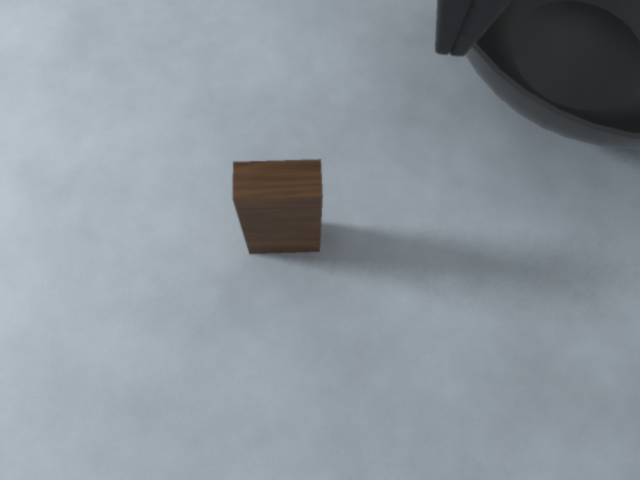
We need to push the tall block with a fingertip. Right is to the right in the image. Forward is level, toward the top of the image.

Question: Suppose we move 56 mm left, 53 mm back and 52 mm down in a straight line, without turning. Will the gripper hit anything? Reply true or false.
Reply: false
